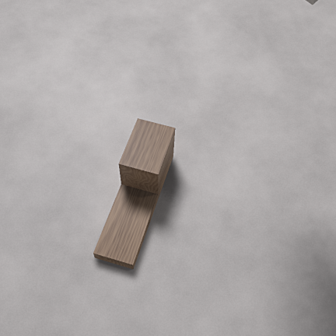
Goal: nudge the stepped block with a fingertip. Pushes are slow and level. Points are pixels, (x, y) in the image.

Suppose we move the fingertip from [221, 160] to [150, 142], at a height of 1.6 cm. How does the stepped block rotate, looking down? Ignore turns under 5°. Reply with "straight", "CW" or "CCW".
CCW
